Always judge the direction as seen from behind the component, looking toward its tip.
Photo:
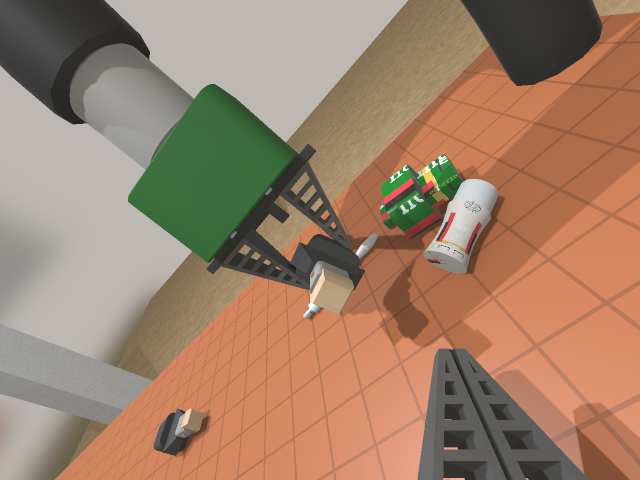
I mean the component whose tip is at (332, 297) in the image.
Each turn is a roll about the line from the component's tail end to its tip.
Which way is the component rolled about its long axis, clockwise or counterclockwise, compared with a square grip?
Clockwise
